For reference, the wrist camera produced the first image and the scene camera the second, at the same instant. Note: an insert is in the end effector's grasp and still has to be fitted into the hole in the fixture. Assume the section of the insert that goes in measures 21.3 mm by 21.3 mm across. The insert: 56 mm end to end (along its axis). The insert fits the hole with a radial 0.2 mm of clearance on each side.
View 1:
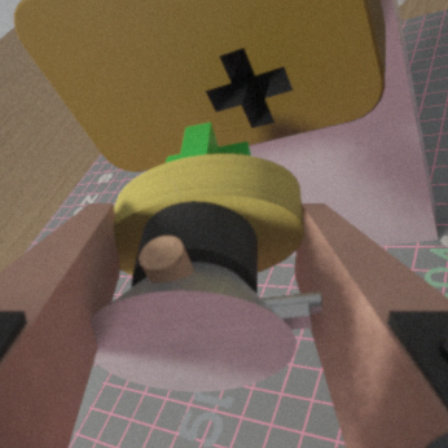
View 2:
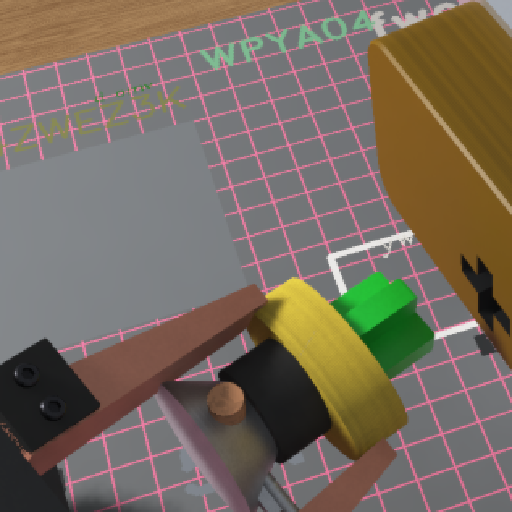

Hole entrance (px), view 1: (248, 90)
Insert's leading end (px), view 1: (210, 158)
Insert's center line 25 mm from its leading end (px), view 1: (202, 225)
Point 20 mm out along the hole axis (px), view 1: (231, 138)
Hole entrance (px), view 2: (485, 294)
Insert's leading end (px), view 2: (407, 308)
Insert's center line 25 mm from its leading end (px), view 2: (319, 369)
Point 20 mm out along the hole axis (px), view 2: (407, 332)
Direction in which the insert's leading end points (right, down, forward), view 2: [0.75, -0.50, 0.43]
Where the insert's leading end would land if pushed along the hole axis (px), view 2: (462, 282)
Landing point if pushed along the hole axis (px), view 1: (223, 124)
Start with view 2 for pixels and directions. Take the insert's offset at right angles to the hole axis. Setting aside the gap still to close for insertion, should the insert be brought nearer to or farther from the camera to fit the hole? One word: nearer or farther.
nearer
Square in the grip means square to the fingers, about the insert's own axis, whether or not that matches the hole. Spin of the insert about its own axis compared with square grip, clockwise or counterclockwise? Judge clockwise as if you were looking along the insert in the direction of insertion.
Counterclockwise
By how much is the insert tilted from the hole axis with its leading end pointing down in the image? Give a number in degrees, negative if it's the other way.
-9
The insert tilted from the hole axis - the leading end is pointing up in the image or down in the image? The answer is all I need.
Up
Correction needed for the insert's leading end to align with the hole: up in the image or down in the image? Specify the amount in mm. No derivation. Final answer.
5 mm down
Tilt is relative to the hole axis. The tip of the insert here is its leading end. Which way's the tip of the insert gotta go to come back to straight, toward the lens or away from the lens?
Toward
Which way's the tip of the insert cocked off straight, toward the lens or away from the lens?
Away
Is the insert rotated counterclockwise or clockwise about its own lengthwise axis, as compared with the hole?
Clockwise
